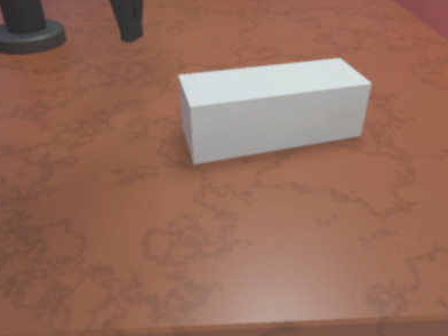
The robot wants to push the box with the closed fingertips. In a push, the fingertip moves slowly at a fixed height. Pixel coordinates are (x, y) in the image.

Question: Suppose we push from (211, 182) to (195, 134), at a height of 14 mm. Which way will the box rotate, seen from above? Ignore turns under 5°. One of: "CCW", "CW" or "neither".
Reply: CW

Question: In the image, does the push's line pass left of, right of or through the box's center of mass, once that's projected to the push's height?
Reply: Left of it

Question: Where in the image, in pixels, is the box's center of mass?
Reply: (273, 106)
